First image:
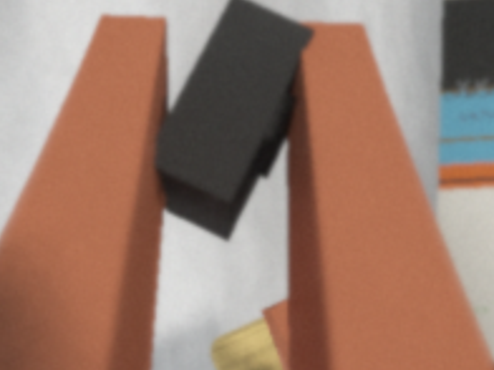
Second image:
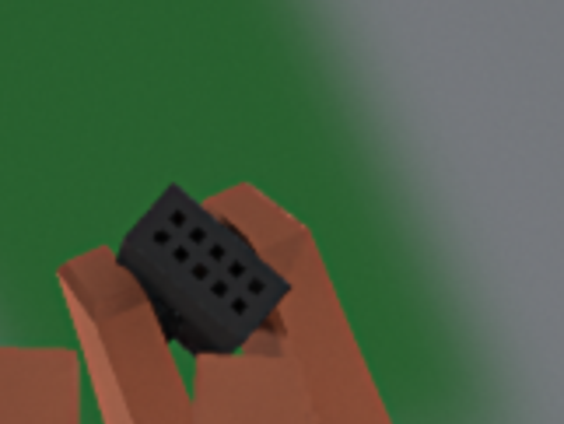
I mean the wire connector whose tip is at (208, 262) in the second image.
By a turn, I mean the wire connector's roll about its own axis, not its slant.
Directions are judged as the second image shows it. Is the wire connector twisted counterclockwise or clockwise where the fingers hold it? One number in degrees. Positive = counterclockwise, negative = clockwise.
24.1
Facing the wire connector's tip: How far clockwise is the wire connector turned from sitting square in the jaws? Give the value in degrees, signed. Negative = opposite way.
-24.1
